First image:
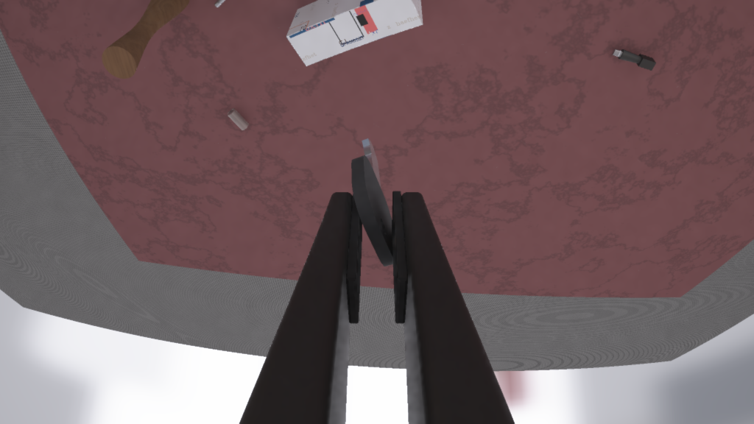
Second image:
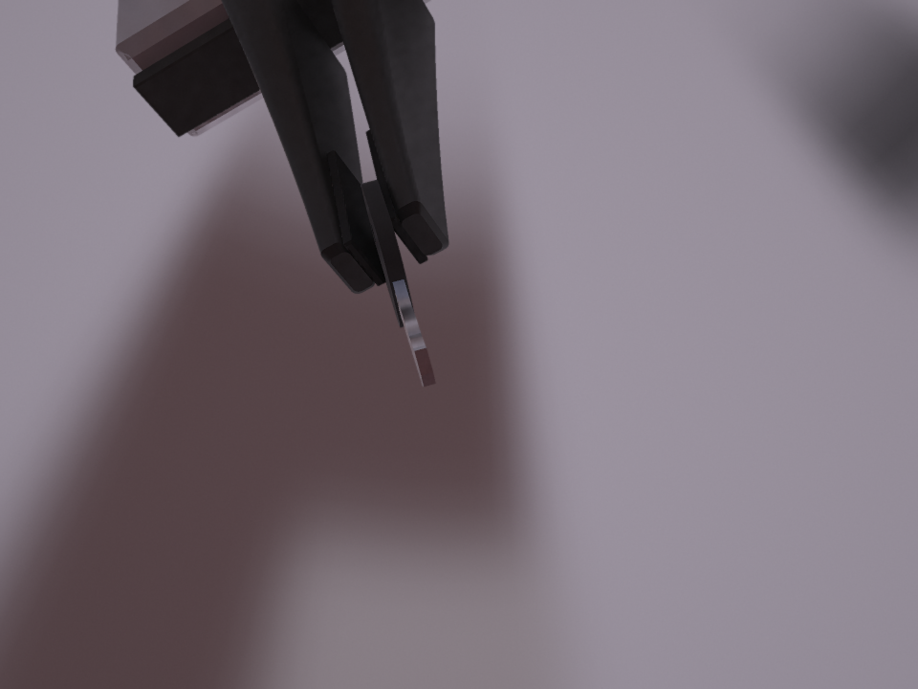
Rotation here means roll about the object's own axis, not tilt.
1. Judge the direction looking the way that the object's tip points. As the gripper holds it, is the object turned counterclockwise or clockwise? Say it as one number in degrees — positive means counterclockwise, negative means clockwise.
+19
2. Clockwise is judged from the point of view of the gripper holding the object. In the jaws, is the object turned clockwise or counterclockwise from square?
Counterclockwise
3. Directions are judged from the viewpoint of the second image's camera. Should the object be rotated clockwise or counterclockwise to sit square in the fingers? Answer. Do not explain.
Counterclockwise
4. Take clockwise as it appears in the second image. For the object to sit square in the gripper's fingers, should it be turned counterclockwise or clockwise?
Counterclockwise
